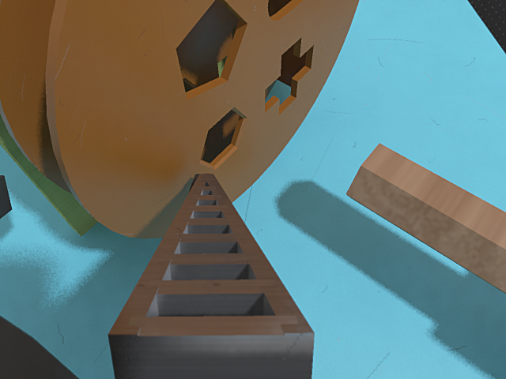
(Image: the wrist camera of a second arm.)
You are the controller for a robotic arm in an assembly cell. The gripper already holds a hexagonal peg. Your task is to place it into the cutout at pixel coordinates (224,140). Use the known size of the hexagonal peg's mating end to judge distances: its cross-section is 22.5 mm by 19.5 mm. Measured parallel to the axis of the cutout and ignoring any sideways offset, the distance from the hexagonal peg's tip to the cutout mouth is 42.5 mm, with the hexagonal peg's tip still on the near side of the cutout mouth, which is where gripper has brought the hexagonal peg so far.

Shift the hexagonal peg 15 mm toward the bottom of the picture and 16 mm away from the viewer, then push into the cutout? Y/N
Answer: No. That move goes the wrong way. Shift the hexagonal peg 15 mm toward the bottom of the picture and 16 mm toward the viewer. Then guide it straight in.
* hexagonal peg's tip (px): (364, 171)
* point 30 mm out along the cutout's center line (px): (296, 186)
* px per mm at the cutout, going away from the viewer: 1.4
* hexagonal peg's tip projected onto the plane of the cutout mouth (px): (264, 113)
